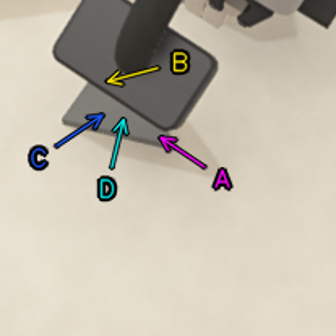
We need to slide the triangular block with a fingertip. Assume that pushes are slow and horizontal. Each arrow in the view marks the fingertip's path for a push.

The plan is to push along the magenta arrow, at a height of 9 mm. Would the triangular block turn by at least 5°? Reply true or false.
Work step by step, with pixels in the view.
The push goes from [204, 166] to [161, 137].
In the view, it goes mostly left.
The center of mass is at [116, 107].
The push's line passes through the center of mass.
Pushing left, through the center of mass, slides it with almost no turn.
Answer: false
